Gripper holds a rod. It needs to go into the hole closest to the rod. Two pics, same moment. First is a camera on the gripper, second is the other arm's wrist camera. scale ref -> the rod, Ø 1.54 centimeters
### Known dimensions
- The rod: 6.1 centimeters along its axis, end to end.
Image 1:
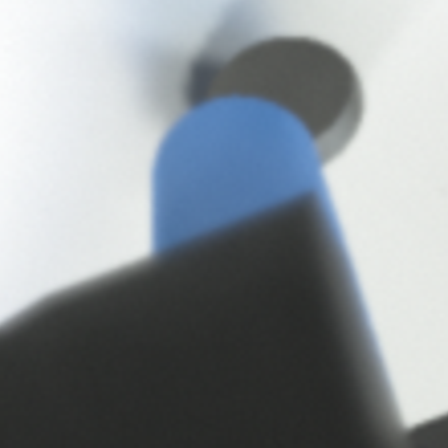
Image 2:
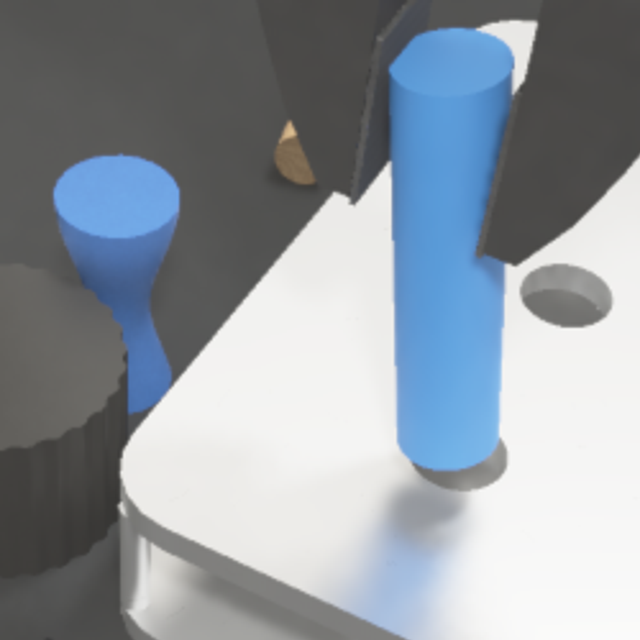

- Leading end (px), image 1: (236, 176)
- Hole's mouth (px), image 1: (285, 109)
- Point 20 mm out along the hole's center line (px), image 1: (320, 222)
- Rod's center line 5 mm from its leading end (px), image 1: (239, 198)
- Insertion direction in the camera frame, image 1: [0.01, -0.36, 0.93]
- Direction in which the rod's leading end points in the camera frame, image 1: [0.07, -0.22, 0.97]
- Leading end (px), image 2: (447, 435)
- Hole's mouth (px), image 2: (458, 453)
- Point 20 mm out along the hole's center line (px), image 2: (479, 358)
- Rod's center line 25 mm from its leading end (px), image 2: (448, 298)
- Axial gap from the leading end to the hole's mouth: 0.90 cm
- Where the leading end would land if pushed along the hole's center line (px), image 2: (438, 476)
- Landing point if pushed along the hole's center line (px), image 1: (225, 128)

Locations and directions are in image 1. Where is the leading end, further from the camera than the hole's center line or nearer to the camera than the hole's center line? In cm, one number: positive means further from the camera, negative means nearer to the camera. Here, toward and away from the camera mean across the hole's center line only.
0.03

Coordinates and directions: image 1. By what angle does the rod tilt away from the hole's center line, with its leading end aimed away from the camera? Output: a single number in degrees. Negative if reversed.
9

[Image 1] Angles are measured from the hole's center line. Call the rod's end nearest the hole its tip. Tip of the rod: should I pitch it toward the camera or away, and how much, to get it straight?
Toward, 9°
